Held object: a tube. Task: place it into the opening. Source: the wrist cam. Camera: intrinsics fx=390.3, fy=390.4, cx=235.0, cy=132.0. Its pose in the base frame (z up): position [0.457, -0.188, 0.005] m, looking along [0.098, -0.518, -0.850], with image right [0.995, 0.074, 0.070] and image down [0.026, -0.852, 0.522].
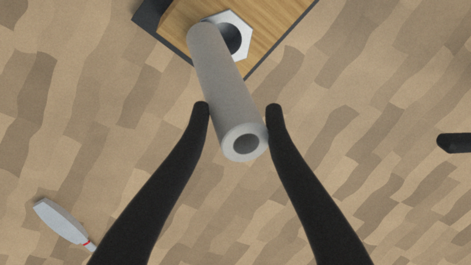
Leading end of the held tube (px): x=203, y=38
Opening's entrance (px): x=224, y=39
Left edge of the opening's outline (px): x=206, y=41
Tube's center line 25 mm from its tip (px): x=213, y=63
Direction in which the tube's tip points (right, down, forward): [-0.24, -0.62, 0.75]
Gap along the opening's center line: 2.5 mm
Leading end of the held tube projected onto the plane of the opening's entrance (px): x=203, y=36

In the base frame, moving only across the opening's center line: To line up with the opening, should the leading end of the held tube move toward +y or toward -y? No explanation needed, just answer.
-y

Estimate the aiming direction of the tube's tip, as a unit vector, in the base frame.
[-0.18, 0.12, -0.98]

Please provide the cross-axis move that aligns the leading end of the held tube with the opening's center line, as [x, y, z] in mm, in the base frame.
[10.2, -1.0, 0.0]

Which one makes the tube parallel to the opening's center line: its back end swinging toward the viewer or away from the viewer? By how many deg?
8° toward

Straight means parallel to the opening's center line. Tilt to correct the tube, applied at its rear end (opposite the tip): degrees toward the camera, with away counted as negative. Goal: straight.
8°

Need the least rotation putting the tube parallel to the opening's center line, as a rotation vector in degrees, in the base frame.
[-7, -10, 0]

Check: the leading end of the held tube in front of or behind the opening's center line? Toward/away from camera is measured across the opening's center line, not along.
In front

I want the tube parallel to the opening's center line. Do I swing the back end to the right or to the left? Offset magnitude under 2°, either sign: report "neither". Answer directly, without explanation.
Left

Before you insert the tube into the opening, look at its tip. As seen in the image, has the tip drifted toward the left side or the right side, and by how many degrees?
The left side, 10 degrees
